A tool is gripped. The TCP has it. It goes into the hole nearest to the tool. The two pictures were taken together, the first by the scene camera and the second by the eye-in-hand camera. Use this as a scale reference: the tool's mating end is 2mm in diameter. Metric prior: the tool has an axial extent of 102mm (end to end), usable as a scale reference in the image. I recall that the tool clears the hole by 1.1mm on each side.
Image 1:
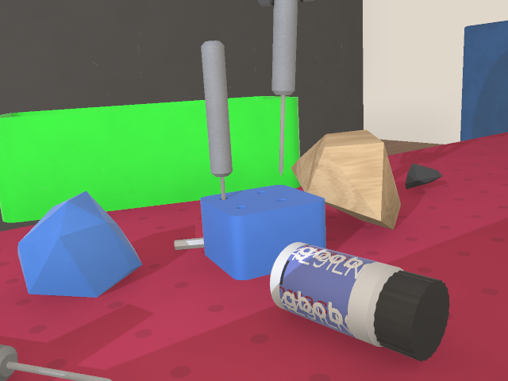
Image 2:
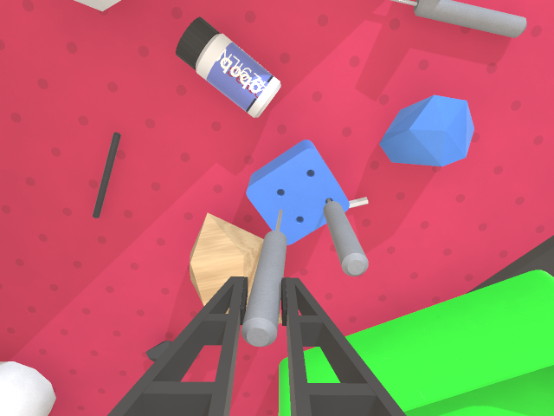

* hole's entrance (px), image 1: (281, 200)
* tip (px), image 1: (280, 175)
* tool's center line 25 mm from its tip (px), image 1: (282, 124)
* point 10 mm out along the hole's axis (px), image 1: (280, 179)
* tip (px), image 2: (281, 209)
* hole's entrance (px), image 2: (280, 192)
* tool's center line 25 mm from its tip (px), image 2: (278, 227)
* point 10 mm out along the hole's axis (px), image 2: (280, 198)
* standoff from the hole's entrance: 11 mm
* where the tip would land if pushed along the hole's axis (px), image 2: (281, 202)
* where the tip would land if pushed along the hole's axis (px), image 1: (281, 197)
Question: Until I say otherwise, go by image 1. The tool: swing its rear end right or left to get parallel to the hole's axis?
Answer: left
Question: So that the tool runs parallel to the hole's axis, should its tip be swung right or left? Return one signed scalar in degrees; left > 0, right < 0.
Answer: -4
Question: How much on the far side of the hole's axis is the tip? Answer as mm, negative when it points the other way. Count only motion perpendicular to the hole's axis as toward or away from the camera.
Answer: 6
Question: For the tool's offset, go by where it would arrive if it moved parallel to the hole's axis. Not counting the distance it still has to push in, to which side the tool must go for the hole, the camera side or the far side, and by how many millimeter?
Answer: To the camera side, 6 mm.
